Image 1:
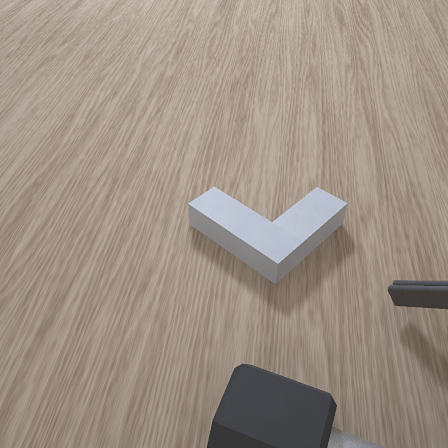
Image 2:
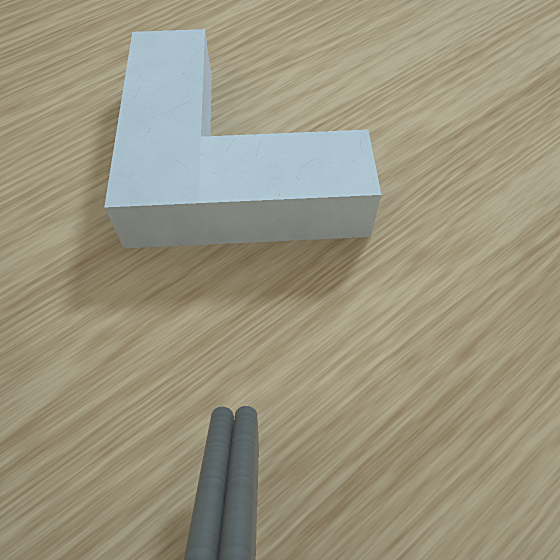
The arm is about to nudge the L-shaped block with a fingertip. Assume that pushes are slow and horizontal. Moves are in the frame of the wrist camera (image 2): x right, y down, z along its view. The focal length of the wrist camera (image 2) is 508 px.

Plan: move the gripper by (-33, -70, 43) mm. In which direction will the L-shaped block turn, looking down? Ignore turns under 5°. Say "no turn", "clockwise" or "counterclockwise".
clockwise
